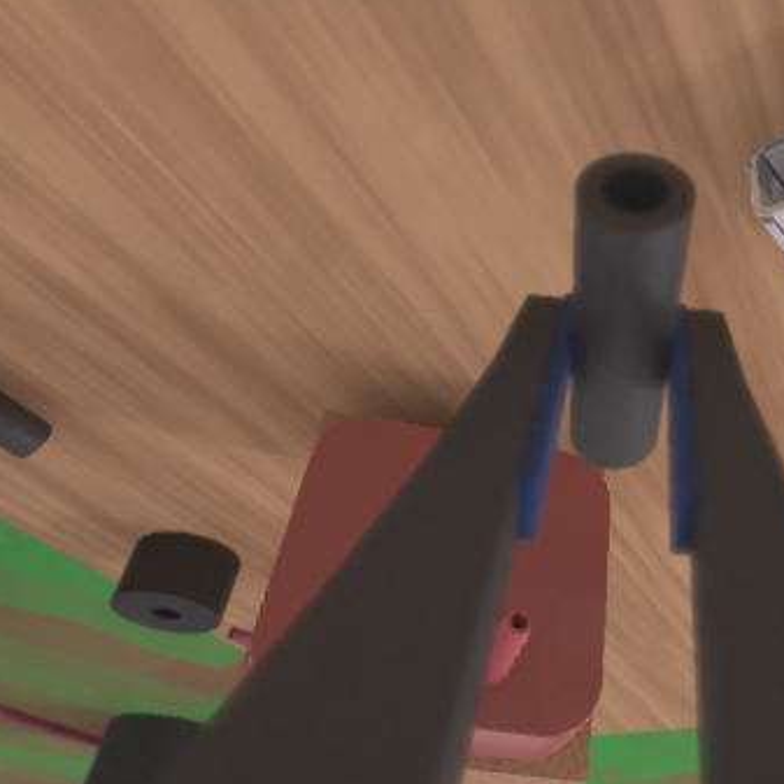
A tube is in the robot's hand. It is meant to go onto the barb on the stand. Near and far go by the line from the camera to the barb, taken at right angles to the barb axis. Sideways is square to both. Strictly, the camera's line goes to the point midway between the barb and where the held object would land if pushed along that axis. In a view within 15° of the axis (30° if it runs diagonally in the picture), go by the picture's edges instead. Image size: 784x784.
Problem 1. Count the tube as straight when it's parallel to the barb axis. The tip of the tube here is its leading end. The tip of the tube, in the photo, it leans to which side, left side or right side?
right
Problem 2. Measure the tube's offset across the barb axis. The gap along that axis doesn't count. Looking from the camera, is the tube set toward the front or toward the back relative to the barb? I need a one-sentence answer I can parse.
It is set toward the front.
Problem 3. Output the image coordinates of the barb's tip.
(519, 621)
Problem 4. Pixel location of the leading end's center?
(614, 432)
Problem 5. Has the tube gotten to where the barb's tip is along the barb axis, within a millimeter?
No
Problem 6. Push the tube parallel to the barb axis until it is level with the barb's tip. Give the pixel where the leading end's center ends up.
(510, 626)
